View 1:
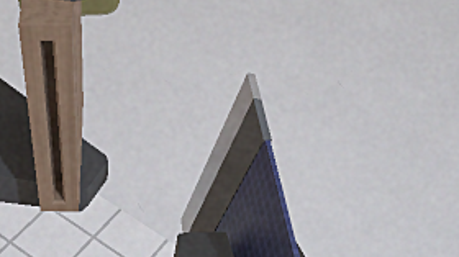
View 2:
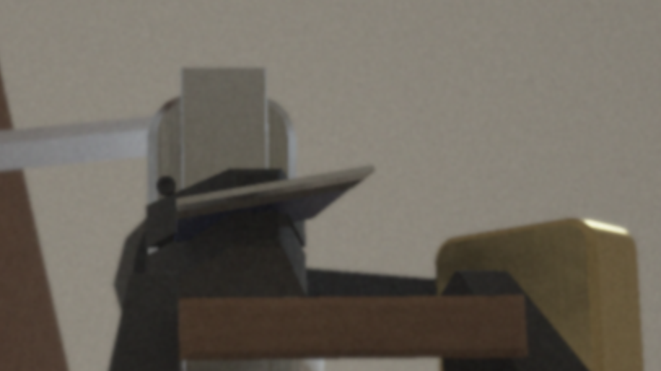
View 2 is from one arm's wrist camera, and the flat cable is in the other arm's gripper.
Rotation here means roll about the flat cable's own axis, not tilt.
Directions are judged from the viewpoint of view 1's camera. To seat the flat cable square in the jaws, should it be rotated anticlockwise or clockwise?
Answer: anticlockwise
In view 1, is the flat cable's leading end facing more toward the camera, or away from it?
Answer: away
